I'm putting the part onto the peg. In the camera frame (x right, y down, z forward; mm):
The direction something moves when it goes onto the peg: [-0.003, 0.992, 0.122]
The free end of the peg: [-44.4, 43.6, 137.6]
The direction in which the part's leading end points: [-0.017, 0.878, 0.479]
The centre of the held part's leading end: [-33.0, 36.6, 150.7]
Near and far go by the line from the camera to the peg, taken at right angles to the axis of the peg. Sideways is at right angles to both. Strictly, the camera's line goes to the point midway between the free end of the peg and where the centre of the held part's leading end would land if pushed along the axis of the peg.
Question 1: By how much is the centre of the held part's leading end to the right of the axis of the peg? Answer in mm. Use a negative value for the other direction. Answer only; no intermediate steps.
+14.8

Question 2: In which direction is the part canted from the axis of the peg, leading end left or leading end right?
right

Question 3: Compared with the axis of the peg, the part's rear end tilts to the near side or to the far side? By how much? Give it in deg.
21° to the near side

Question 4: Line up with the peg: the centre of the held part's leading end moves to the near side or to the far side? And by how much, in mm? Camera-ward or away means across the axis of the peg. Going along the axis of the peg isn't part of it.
10.3 mm to the near side
